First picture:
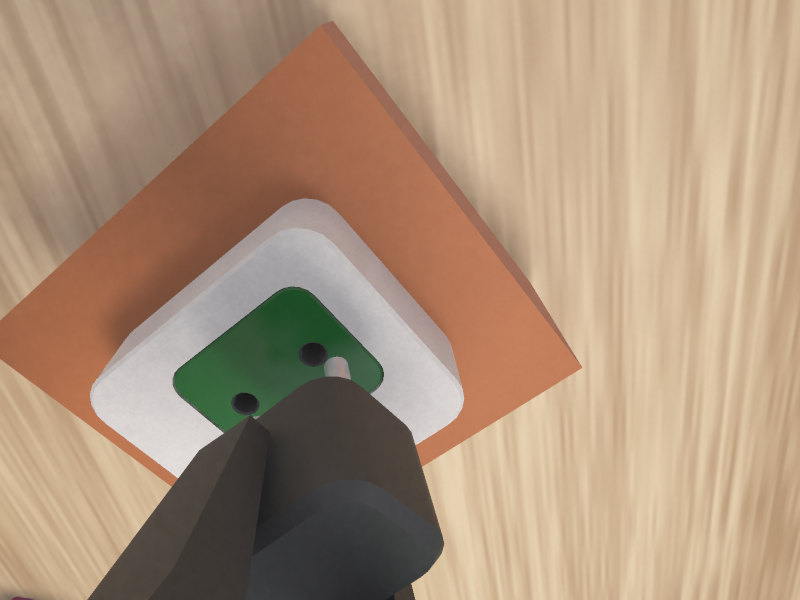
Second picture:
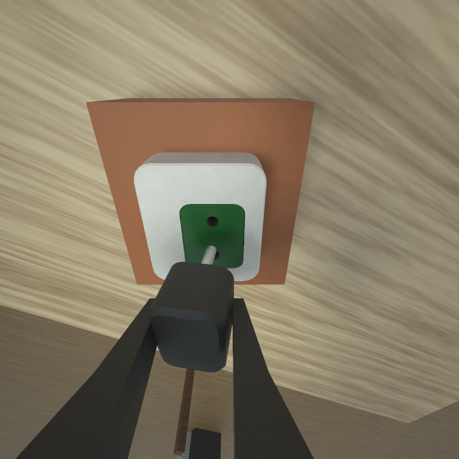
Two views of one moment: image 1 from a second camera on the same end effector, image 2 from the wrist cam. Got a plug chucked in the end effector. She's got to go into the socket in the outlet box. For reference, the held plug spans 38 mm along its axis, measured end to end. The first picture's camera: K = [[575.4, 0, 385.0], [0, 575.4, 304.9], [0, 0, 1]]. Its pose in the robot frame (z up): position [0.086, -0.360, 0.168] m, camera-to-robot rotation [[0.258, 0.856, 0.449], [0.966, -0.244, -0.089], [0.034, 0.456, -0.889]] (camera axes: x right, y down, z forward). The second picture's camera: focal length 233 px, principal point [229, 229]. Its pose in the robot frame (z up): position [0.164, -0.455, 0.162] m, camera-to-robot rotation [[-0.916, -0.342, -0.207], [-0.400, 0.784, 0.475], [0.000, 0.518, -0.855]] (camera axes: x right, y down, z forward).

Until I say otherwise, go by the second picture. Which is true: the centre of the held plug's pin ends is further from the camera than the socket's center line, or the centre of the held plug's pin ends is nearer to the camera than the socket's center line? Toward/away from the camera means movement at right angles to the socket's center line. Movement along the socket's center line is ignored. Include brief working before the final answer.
The second picture: leading end at [212, 265], socket at [213, 239]
The first picture: leading end at [296, 394], socket at [278, 379]
Let g be the gap along the axis, d the offset away from the second picture's camera, and s the offset to the right in the second picture
s ≈ 1.0 mm
In the second picture it looks 11.8 mm out along the axis: 0.56 g + 0.83 d - 0.01 s = 11.8
In the first picture it looks 1.9 mm out along the axis: 0.58 g - 0.6 d - 0.55 s = 1.9
Solving: g = 11.2 mm, d = 6.7 mm
So: Further
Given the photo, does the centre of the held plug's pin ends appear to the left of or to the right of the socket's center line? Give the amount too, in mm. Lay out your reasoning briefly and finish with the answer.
Leading end at [212, 265], socket at [213, 239]
Gap along the axis ≈ 11.2 mm
Pushed straight in, it lands at [214, 250]
Its miss has a component of 2.0 px to the right
Scale that way ≈ 2.05 px/mm
Offset = 2.0 / 2.05 = 1.0 mm
So: 1.0 mm right
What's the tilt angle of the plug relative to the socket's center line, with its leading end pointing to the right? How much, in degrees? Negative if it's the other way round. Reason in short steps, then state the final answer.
Leading end at [212, 265]
30 mm back along its center line: [194, 323]
If it were straight, that would be at [207, 321]
The difference has a component of 12.5 px to the left
At about 2.89 px/mm, that's 12.5 / 2.89 = 4.3 mm
Its rear end leans asin(4.3 / 30) = 8° that way, so its leading end points to the right
So: 8
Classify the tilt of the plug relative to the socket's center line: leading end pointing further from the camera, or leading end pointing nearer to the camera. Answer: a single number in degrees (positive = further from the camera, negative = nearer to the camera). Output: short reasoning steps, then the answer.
If it were straight, the plug would be seen about 40° from end-on
It's seen about 45° from end-on
Its rear end leans 45 - 40 = 5° further from the camera, so its leading end points nearer to the camera
So: -5
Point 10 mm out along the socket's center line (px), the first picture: [271, 409]
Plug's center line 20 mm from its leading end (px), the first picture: [302, 478]
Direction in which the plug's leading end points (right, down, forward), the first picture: [-0.17, -0.52, 0.83]
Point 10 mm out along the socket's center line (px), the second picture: [212, 251]
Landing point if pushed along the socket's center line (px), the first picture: [302, 361]
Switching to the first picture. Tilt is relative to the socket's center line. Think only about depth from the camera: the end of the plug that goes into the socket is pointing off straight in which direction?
Toward the camera
